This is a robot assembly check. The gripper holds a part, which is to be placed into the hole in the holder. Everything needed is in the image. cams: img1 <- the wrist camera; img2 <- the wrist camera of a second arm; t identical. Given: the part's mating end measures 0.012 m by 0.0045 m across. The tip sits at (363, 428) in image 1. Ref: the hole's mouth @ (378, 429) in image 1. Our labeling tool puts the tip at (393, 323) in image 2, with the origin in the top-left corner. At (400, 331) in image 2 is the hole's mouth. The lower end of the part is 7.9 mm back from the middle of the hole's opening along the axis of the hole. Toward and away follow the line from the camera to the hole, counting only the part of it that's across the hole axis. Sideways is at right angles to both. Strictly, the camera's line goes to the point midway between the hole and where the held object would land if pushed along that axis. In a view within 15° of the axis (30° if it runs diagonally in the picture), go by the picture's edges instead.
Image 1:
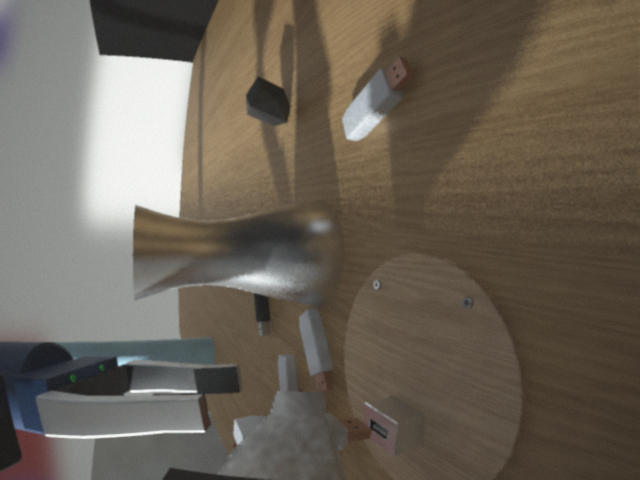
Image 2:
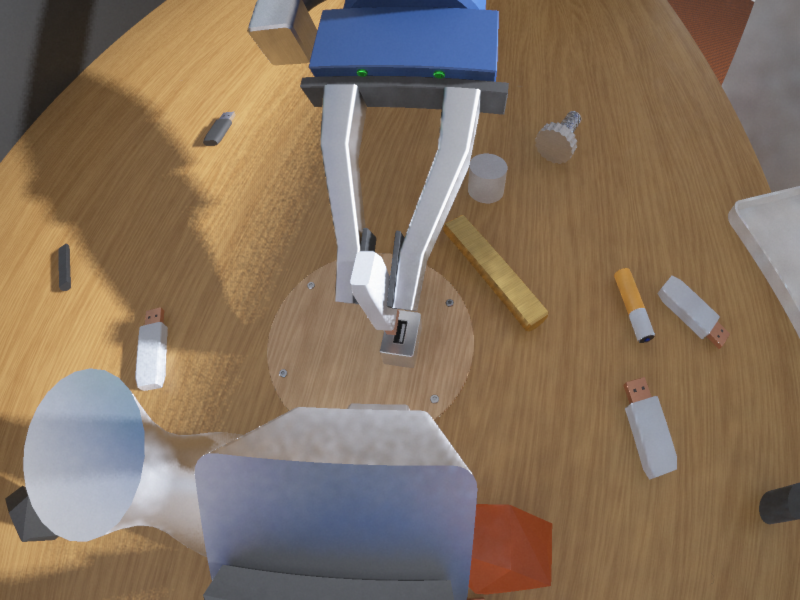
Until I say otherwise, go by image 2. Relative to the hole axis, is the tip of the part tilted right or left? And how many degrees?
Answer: right, 8°
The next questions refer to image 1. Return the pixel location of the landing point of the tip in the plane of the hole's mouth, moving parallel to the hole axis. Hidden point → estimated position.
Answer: (379, 423)
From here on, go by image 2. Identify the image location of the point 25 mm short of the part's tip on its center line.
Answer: (380, 299)
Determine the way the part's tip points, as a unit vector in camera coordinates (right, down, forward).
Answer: [0.20, 0.44, 0.87]
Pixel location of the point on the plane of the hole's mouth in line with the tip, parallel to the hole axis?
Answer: (394, 330)
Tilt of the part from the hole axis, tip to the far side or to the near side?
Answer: far side
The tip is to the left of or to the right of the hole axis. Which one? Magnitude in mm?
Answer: left, 2.7 mm
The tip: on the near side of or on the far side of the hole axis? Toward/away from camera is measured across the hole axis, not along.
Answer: far side
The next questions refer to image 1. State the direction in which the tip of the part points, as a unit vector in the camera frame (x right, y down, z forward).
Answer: [0.91, 0.13, 0.39]
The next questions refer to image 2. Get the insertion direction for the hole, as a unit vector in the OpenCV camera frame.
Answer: [0.07, 0.50, 0.86]
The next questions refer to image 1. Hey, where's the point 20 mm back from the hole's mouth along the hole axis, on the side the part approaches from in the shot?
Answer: (337, 440)
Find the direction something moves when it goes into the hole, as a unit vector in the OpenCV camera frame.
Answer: [0.89, 0.01, 0.46]
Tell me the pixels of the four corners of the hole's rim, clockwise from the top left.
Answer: (370, 418), (387, 430), (386, 440), (369, 428)
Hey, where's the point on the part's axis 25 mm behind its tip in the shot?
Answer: (307, 433)
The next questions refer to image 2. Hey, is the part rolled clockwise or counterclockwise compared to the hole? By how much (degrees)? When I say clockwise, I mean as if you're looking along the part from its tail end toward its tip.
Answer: counterclockwise, 1°
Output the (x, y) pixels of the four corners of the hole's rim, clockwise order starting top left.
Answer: (397, 319), (407, 321), (403, 344), (392, 342)
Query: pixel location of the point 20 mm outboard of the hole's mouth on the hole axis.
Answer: (397, 312)
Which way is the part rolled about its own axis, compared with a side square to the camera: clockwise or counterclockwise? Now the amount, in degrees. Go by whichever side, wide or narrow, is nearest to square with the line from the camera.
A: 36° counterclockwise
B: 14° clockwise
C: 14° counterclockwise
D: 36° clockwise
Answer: D
